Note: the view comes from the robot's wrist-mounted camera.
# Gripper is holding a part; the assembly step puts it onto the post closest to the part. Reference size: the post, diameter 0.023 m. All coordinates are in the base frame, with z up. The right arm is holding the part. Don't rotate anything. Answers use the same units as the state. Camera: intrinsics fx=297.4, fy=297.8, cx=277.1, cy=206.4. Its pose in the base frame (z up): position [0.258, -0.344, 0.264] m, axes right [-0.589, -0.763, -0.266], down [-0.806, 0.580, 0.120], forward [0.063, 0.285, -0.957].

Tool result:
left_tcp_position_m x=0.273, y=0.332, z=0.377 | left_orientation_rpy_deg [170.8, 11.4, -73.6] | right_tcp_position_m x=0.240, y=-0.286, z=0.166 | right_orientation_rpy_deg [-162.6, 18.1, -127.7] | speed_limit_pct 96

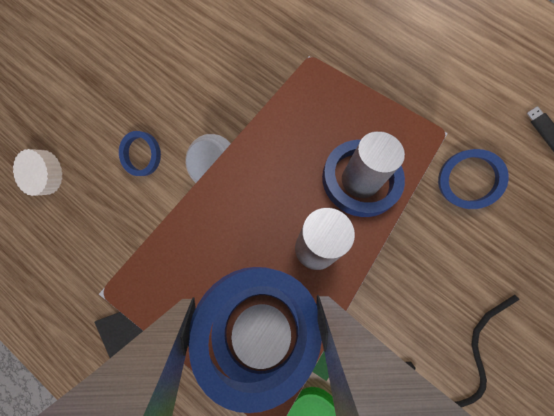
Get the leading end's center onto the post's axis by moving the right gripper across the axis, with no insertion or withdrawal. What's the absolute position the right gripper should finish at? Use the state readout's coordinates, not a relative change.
x=0.237, y=-0.287, z=0.166

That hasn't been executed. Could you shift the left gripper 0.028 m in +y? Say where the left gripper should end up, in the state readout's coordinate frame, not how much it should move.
x=0.273, y=0.360, z=0.377

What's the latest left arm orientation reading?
[170.8, 11.4, -73.6]
